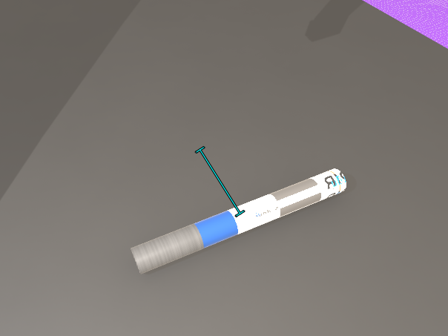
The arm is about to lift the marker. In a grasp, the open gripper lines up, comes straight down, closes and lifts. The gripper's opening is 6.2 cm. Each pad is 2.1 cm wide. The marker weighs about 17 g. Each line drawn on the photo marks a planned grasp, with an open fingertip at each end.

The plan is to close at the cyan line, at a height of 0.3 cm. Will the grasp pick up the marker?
No.
